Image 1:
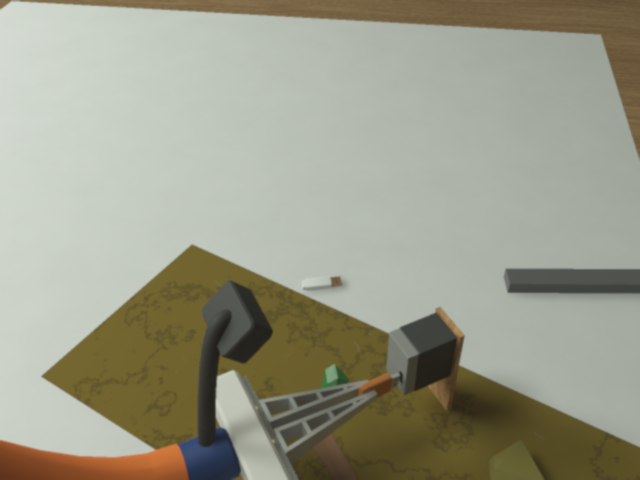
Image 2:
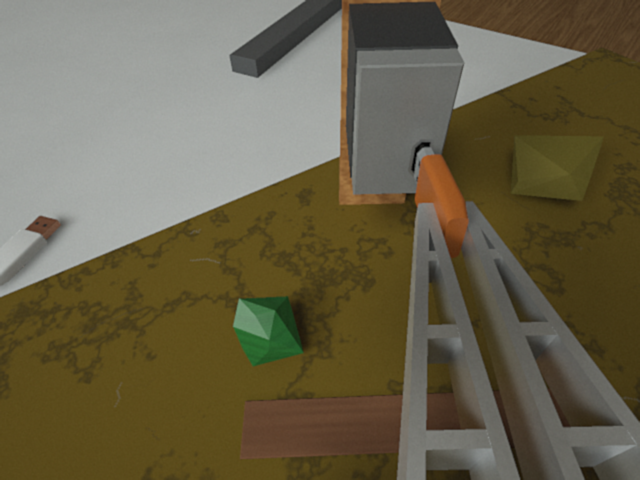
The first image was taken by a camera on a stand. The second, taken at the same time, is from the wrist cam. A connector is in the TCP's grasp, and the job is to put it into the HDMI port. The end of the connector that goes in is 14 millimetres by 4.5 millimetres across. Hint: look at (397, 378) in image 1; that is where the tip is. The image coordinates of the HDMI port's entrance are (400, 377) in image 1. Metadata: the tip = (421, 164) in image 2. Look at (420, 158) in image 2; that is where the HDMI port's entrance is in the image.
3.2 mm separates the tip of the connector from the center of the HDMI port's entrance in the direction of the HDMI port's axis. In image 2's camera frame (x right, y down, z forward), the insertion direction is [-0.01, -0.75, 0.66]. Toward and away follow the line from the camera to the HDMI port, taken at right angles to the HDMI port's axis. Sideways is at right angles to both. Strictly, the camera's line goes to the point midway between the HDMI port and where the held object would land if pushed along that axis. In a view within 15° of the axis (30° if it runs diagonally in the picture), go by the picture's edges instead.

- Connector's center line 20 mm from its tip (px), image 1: (378, 386)
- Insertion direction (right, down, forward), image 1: [0.90, -0.31, 0.32]
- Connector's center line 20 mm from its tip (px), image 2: (436, 199)
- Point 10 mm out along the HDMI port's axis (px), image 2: (425, 176)
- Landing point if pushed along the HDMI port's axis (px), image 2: (420, 158)
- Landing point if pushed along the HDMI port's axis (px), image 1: (400, 377)

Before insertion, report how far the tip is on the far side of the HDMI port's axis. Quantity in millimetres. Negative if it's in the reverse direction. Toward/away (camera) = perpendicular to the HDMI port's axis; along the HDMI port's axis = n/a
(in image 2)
0.0

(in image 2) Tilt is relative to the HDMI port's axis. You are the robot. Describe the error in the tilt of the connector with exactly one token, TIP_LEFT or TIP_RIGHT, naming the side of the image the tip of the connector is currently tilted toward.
TIP_LEFT

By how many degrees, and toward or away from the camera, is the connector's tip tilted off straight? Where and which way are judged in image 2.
4 degrees, away from the camera.

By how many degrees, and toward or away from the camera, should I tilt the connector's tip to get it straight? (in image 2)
4 degrees, toward the camera.

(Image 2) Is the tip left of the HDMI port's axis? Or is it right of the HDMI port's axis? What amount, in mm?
0.0 mm

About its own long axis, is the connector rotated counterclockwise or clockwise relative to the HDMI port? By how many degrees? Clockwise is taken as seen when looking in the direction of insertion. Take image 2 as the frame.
1° counterclockwise
